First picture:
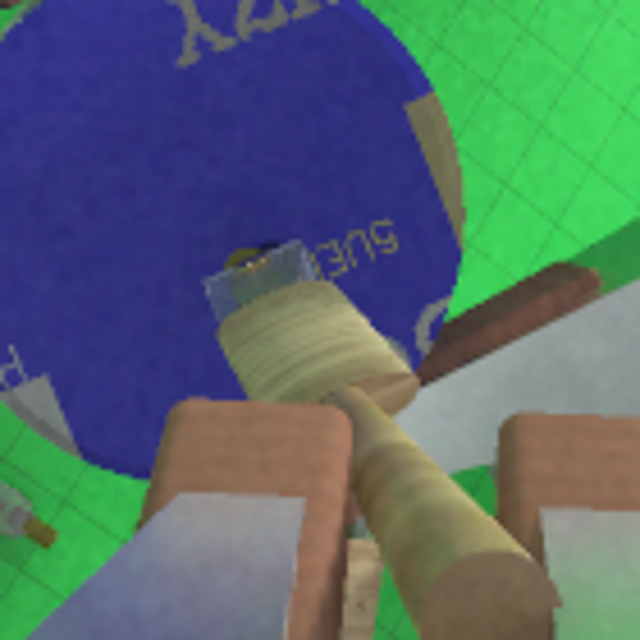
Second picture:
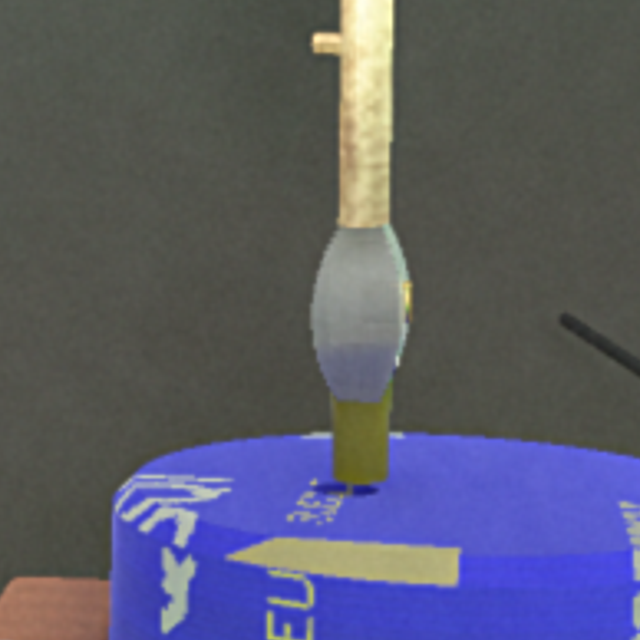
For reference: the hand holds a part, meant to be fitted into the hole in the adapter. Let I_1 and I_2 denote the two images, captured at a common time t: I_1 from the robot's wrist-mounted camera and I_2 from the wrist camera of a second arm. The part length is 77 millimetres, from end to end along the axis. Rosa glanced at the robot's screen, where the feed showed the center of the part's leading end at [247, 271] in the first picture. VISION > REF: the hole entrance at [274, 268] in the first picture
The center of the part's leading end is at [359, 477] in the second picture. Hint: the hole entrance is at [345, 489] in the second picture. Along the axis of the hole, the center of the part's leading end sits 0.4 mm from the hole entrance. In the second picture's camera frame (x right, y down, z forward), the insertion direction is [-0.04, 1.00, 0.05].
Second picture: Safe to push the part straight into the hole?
Not yet. Swing the part's back end 3° farther from the camera, pivoting on its tip. Shift the part 1 mm left and 2 mm closer to the camera. Then slide it straight in.
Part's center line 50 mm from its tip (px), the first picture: [369, 445]
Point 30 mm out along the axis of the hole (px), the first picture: [316, 358]
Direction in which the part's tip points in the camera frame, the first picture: [-0.14, -0.02, 0.99]
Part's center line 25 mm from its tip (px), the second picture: [366, 65]
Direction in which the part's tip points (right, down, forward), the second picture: [-0.01, 1.00, 0.09]
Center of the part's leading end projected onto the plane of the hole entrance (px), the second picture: [359, 484]
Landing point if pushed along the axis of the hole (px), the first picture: [247, 270]
